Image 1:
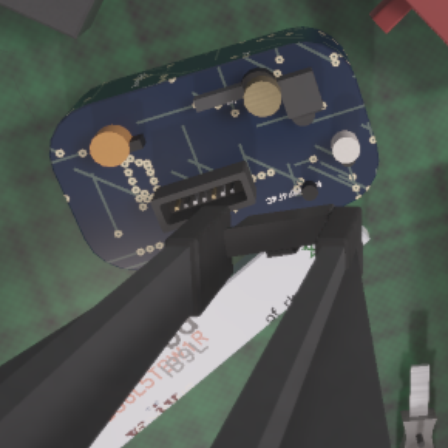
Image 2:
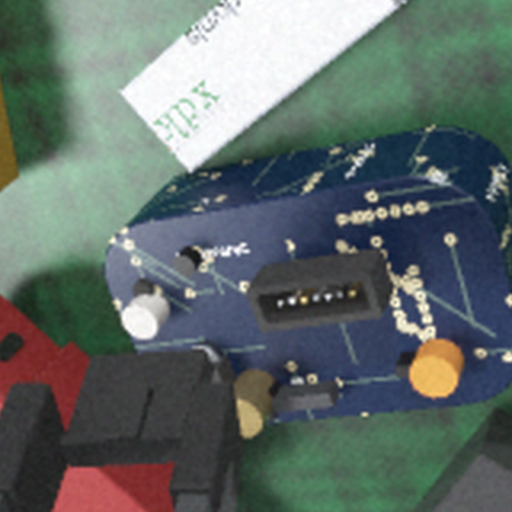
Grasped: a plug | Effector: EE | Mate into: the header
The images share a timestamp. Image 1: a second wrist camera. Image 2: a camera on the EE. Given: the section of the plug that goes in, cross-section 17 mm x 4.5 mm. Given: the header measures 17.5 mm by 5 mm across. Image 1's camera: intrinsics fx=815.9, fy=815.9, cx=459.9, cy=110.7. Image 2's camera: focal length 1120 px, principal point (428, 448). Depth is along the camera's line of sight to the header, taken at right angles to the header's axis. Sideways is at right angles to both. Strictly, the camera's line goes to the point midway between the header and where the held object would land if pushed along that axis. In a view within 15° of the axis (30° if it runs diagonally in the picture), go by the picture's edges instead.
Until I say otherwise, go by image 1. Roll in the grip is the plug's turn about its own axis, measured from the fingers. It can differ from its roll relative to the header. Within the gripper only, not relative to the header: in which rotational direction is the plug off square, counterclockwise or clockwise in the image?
Counterclockwise

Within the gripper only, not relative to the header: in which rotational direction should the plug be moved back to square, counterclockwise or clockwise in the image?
Clockwise

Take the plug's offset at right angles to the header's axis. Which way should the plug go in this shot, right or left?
It should go left.

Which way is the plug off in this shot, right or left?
It's off to the right.

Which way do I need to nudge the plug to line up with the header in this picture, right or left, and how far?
Left, 17.7 mm

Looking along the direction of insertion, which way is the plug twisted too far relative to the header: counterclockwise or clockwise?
clockwise

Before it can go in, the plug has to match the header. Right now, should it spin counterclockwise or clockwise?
counterclockwise

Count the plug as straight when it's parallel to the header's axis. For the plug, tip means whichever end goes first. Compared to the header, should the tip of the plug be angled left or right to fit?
Left.

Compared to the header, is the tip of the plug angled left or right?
Right.

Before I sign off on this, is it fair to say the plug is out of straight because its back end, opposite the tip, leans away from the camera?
No

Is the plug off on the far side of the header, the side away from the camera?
No

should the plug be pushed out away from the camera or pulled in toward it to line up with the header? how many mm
pushed out away from the camera, 4.3 mm

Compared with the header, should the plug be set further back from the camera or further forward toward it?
Further back
